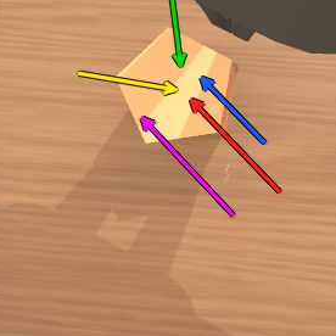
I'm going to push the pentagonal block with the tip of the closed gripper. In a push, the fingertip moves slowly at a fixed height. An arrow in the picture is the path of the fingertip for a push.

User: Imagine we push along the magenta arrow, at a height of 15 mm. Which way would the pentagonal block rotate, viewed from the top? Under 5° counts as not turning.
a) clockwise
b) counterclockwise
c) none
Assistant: a
